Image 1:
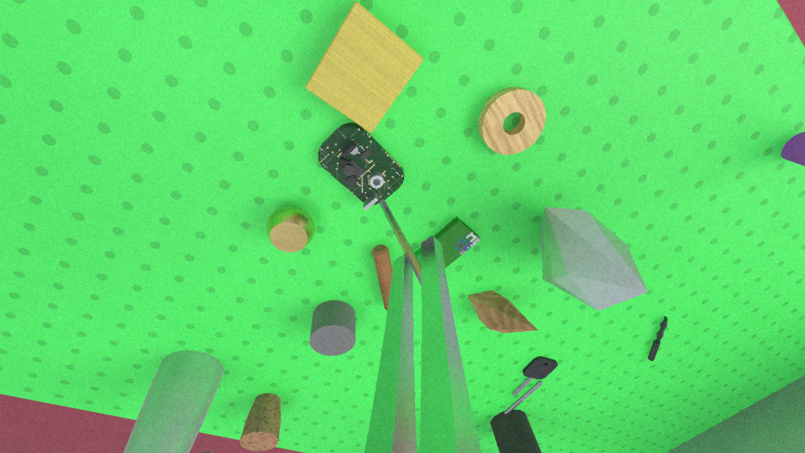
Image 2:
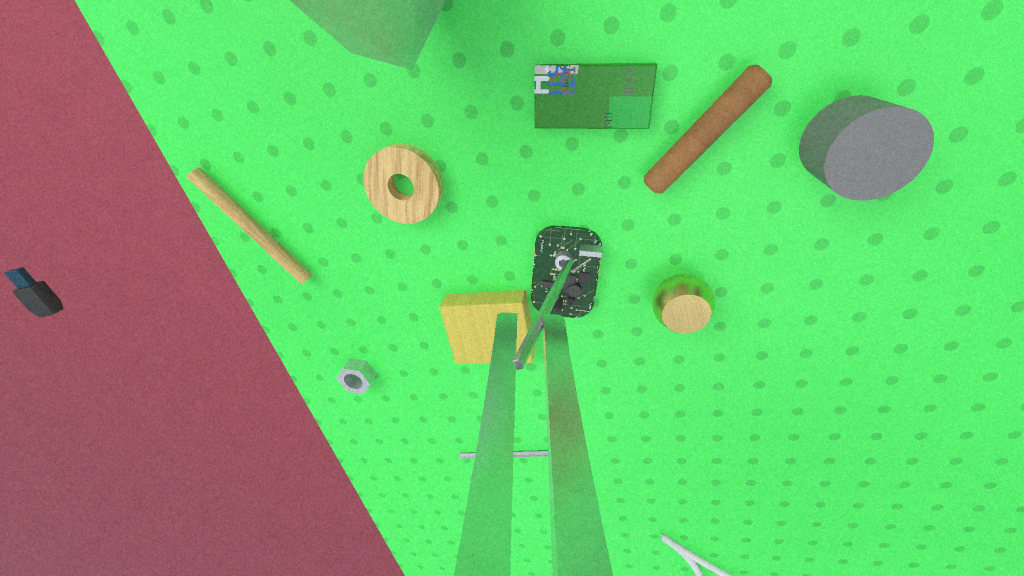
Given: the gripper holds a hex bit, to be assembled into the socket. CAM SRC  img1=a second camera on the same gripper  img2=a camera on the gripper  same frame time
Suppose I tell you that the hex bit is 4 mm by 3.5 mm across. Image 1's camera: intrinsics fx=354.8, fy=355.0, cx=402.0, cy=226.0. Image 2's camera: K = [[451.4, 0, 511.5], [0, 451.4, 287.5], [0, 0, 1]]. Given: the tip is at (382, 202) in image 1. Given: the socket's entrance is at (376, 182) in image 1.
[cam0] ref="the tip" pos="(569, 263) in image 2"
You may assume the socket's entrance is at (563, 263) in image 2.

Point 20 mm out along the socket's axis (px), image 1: (378, 198)
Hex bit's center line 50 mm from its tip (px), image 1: (407, 249)
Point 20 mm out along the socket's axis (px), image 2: (560, 284)
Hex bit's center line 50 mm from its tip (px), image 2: (541, 317)
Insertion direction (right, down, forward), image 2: [0.16, -0.51, 0.84]
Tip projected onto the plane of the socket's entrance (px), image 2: (571, 251)
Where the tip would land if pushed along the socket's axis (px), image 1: (381, 192)
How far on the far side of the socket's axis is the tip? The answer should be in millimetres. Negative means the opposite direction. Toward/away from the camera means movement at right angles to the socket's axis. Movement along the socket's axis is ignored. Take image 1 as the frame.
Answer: 7.1
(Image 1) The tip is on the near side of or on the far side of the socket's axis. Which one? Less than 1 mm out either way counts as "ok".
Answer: Far side
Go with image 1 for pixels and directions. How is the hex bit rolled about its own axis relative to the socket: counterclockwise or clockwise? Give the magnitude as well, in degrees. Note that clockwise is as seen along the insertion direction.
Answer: Hard to tell from this view: somewhere between 21° clockwise and 10° counterclockwise. A closer look or another angle would help.
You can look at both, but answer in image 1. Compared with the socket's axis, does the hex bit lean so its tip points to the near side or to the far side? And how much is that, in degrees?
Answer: Far side, 2°
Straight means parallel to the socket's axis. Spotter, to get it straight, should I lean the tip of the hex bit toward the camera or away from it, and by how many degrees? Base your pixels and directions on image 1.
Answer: Toward the camera, 2°
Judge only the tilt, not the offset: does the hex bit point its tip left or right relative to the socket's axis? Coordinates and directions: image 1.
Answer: Left
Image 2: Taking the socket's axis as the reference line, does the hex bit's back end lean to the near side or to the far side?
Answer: Near side
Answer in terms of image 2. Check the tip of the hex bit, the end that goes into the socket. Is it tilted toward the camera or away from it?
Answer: Away from it
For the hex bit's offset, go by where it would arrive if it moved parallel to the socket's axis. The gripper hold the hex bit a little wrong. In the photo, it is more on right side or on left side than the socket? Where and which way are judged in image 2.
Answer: Right side
